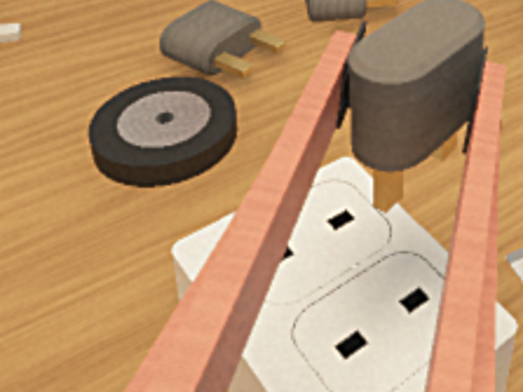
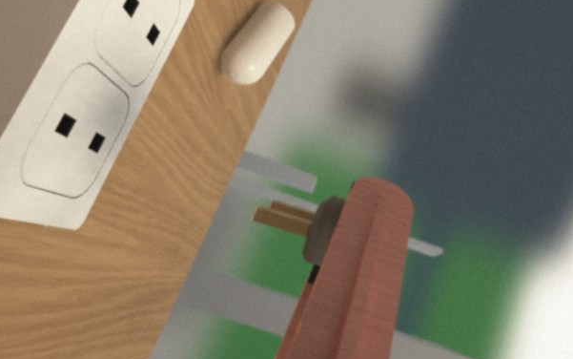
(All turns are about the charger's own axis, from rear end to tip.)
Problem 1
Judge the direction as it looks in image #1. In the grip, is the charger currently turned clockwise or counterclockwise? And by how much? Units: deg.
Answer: 29° clockwise

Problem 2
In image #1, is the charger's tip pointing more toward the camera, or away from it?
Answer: Away
